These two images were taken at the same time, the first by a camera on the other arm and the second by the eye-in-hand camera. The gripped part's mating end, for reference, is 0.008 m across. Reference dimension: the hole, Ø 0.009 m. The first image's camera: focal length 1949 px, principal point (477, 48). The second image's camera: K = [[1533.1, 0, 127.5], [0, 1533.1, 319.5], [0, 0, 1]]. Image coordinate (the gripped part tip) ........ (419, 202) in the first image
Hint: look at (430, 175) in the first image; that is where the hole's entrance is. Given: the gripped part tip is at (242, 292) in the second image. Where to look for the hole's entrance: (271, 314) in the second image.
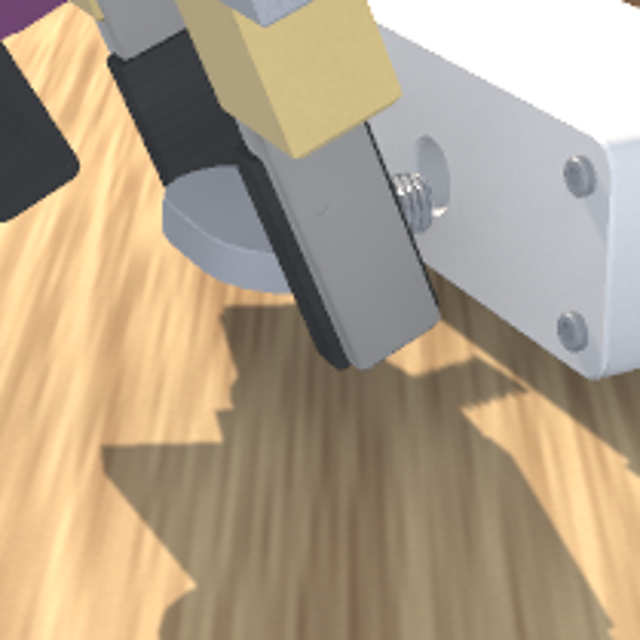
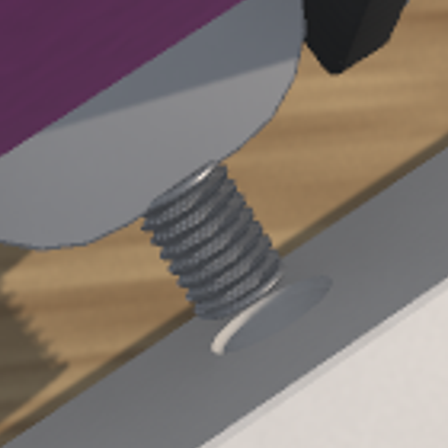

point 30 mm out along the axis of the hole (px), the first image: (211, 216)
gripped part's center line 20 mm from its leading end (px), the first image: (277, 224)
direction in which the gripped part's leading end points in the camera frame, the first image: [0.84, -0.09, 0.53]
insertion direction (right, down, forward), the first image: [0.85, -0.13, 0.50]
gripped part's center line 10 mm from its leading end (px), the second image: (174, 182)
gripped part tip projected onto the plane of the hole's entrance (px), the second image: (254, 311)
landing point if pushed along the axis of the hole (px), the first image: (431, 200)

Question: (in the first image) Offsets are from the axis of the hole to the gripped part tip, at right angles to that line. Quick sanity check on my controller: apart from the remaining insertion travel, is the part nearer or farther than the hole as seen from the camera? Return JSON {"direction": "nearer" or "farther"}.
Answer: {"direction": "farther"}

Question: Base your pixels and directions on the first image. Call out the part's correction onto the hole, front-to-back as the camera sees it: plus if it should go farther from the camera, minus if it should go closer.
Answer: -1.0 mm

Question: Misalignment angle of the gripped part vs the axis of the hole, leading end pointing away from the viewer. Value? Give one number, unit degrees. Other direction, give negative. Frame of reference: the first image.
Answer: 2

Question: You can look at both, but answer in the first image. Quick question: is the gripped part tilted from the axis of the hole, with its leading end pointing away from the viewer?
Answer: yes

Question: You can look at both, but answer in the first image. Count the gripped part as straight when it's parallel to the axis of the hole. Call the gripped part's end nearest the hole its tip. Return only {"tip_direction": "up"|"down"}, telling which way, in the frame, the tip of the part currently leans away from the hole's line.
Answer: {"tip_direction": "down"}

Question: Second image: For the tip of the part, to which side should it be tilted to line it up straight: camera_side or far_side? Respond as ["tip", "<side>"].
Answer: ["tip", "camera_side"]

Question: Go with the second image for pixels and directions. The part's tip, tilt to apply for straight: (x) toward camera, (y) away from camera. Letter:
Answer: x
